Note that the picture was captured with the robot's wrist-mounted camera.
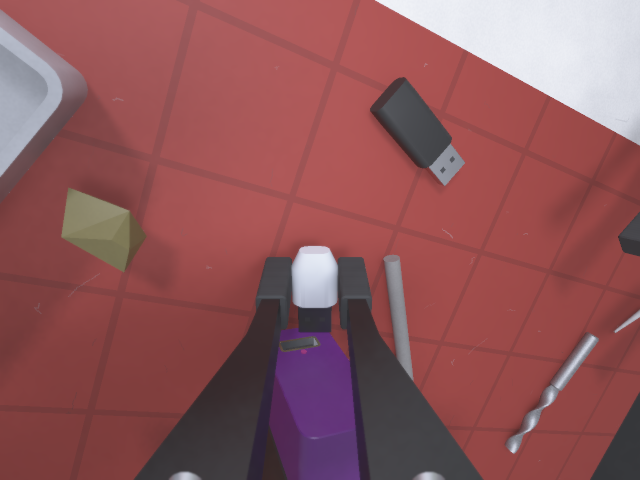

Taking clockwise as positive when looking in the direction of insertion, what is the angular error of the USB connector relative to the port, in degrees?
20°

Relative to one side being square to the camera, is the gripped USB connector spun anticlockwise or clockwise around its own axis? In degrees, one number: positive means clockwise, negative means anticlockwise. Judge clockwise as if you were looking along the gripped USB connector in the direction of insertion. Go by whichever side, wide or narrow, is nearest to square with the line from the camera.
1

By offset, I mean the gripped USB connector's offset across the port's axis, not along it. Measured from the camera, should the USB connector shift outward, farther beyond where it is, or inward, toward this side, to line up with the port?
Inward

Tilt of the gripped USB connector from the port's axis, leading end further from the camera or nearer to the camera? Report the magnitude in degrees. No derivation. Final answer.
5° further

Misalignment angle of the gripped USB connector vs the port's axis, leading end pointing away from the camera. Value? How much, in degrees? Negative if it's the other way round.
5

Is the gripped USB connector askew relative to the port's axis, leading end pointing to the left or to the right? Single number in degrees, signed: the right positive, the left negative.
2

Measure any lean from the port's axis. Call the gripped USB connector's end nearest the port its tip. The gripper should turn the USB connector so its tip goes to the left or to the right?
So the tip goes to the left.
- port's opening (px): (299, 343)
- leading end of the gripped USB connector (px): (315, 329)
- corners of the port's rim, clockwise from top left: (279, 342), (313, 337), (318, 344), (283, 350)
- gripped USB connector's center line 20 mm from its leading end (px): (314, 281)
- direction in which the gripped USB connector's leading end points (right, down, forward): [0.00, 0.92, 0.40]
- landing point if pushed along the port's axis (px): (315, 330)
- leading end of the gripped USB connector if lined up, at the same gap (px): (299, 342)
